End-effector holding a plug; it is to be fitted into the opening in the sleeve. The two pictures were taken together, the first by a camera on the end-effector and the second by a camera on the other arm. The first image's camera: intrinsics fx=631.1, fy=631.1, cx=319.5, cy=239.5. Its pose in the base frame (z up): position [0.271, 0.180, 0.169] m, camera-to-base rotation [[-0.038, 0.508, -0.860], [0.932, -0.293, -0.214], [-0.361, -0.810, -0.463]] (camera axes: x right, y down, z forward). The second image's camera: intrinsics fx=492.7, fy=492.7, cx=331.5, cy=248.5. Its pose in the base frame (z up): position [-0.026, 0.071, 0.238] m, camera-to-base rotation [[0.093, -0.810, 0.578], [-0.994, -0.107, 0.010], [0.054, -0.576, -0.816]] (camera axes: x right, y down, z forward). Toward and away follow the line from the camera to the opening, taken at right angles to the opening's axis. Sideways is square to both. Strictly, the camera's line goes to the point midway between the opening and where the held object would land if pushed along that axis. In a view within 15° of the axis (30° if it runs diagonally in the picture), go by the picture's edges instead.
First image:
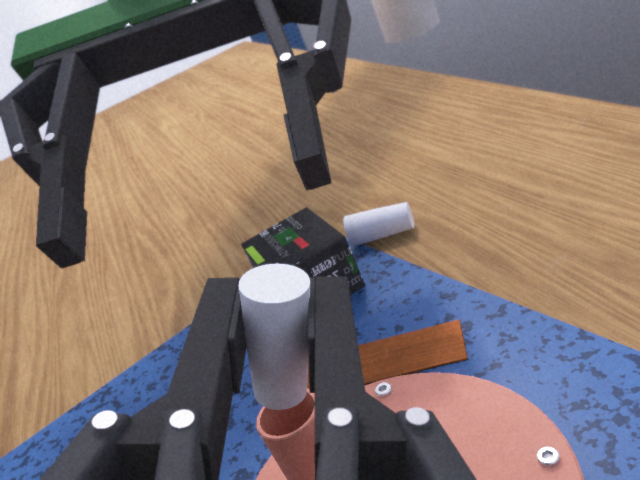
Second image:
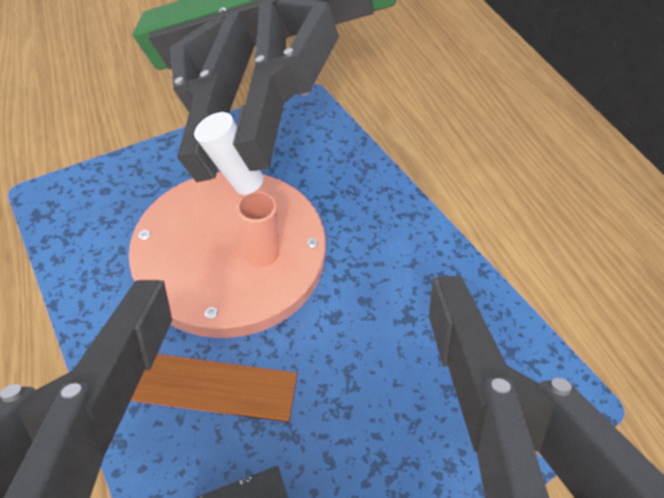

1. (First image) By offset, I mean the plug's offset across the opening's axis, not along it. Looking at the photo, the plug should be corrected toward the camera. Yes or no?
No

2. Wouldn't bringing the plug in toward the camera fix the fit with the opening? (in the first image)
No

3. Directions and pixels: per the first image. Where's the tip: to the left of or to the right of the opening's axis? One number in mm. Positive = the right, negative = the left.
+1.4

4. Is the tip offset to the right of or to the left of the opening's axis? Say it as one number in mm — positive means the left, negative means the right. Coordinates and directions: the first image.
-1.4
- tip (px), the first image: [280, 390]
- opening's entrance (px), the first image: [286, 412]
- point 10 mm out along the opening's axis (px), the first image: [273, 388]
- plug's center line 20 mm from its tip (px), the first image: [277, 334]
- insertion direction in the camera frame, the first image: [0.36, 0.81, 0.46]
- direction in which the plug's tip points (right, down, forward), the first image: [0.01, 0.87, 0.50]
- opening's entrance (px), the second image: [256, 206]
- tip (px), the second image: [249, 182]
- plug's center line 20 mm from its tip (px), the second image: [230, 154]
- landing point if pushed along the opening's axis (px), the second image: [251, 199]
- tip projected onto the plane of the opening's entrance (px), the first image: [296, 419]
